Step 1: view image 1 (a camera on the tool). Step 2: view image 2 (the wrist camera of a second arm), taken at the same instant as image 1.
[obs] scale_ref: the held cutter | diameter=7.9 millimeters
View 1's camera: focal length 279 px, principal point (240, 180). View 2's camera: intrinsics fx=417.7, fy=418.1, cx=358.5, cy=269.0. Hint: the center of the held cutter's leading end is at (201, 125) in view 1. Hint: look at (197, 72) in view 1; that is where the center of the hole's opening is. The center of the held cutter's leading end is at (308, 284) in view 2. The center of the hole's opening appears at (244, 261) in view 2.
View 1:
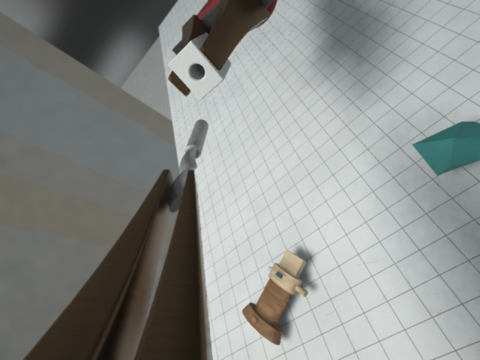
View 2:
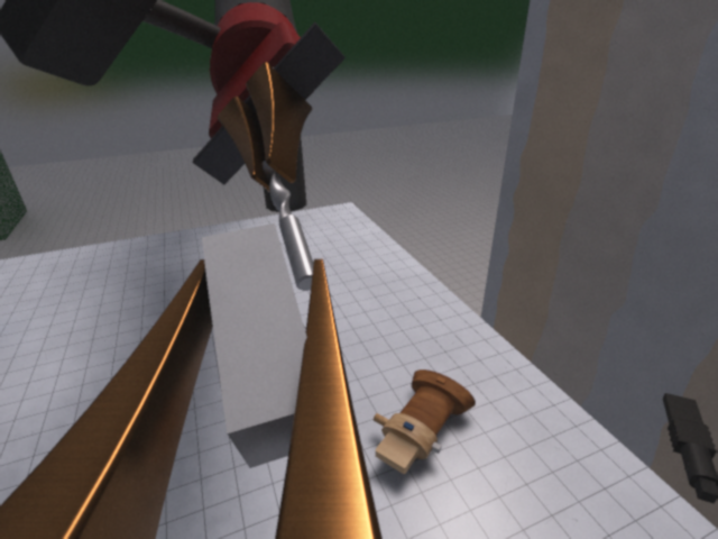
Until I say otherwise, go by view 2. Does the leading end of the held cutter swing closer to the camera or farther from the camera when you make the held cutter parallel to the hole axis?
Farther
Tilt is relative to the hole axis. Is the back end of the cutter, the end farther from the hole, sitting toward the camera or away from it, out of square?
Away from it
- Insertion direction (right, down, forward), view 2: [0.31, 0.75, -0.58]
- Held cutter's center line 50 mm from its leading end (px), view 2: (280, 193)
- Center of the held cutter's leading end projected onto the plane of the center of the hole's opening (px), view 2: (311, 293)
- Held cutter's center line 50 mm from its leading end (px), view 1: (186, 173)
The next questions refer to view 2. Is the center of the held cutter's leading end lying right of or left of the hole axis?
Right
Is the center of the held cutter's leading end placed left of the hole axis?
No
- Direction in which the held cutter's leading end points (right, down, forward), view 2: [0.31, 0.72, -0.63]
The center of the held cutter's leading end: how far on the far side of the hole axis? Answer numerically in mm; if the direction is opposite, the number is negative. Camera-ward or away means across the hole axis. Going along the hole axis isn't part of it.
23
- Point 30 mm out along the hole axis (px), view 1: (184, 85)
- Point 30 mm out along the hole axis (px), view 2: (230, 191)
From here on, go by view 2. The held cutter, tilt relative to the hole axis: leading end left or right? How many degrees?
0°
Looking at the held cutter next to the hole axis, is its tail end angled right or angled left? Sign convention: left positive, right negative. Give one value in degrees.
0
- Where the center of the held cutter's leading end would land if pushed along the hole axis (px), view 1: (202, 123)
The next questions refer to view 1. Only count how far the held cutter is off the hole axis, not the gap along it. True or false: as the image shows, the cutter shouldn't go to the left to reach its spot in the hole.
False
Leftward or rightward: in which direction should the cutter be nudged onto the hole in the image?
Leftward
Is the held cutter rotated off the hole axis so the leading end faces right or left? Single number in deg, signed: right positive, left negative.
-2
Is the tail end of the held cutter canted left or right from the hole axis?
Right
